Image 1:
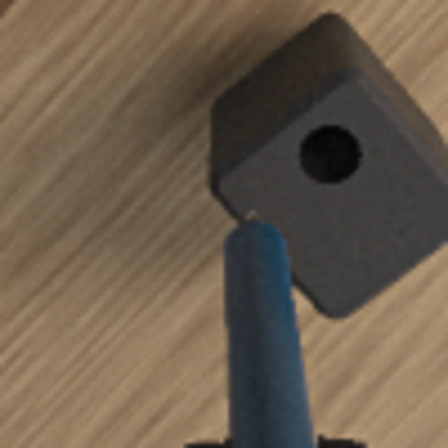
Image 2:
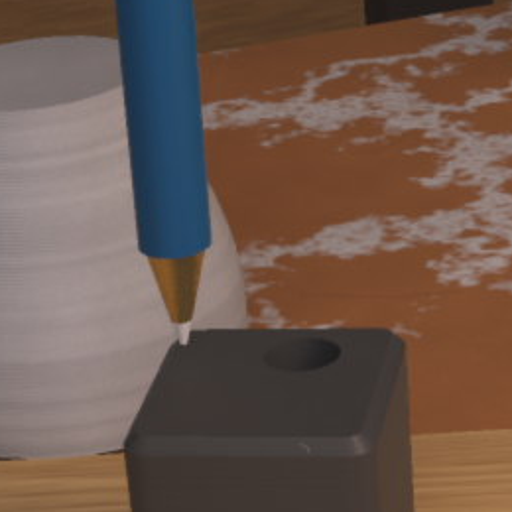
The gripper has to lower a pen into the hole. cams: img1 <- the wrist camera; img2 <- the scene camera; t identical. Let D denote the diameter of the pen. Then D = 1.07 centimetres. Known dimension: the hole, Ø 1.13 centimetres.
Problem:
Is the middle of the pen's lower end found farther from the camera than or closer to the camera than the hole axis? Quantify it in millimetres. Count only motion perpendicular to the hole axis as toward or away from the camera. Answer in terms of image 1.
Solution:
8.8 mm farther
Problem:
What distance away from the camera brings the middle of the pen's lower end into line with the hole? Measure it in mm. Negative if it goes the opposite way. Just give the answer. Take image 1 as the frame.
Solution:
-8.8
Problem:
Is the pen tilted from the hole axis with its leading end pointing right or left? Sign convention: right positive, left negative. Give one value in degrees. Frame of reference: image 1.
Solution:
-1
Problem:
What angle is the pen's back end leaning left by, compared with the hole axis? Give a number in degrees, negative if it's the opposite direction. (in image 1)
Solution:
-1
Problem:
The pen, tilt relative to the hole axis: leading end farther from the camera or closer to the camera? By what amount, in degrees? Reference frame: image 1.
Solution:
0°
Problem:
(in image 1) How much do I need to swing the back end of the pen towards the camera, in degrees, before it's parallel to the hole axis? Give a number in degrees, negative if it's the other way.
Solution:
0
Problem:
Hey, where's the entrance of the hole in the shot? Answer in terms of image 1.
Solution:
(330, 154)
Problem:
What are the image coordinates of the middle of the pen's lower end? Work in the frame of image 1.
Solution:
(251, 215)
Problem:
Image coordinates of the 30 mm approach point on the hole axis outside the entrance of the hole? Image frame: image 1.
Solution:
(345, 219)
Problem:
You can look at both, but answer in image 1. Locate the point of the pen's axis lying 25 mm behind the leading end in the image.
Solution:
(256, 273)
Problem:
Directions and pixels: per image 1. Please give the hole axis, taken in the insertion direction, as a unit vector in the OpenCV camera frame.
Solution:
[0.00, -0.29, 0.96]
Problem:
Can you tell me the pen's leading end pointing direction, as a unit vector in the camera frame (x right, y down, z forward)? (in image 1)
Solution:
[-0.01, -0.28, 0.96]
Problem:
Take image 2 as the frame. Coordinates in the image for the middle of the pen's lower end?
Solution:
(183, 343)
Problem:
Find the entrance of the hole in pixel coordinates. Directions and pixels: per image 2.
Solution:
(302, 354)
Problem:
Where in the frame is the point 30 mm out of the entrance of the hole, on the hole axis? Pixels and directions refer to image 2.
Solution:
(287, 158)
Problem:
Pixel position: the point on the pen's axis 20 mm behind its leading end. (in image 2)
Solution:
(172, 216)
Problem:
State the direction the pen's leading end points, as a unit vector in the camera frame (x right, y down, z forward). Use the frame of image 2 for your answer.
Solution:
[0.11, 0.84, 0.53]
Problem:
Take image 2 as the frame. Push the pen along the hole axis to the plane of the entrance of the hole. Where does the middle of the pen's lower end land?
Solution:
(184, 352)
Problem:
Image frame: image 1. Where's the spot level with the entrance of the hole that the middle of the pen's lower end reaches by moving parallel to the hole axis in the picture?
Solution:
(251, 211)
